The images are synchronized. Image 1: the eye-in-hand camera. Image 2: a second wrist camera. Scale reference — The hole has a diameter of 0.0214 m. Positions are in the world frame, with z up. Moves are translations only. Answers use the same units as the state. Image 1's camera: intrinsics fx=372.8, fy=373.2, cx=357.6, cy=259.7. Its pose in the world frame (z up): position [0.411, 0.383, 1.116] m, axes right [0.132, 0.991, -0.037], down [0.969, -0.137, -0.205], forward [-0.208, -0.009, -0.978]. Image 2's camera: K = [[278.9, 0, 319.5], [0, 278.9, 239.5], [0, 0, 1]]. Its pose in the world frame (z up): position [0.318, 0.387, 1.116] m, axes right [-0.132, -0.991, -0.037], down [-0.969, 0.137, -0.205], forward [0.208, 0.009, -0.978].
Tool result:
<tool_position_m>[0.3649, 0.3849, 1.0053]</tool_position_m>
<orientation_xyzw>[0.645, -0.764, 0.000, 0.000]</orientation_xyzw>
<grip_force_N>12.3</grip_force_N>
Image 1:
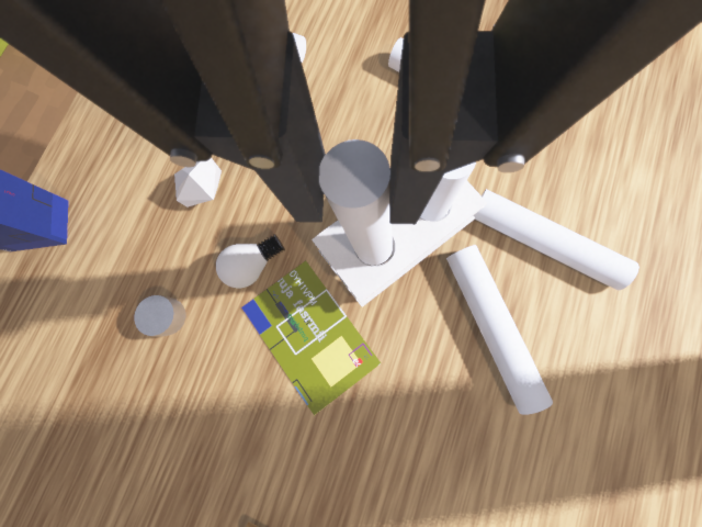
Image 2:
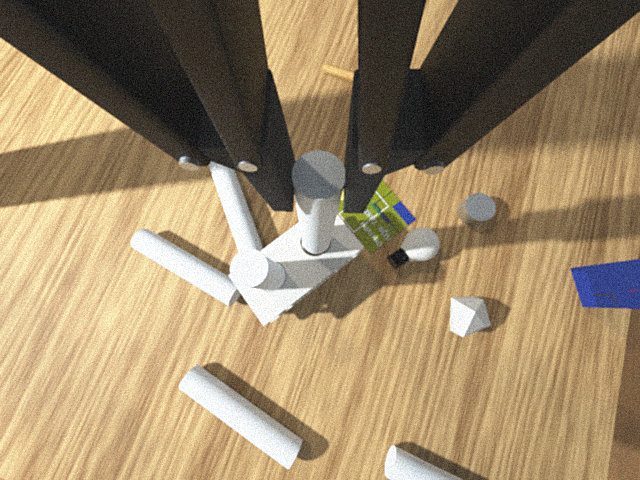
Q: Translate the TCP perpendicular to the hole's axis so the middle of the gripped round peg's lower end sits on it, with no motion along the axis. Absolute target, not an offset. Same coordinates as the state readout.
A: [0.3643, 0.3856, 1.0053]
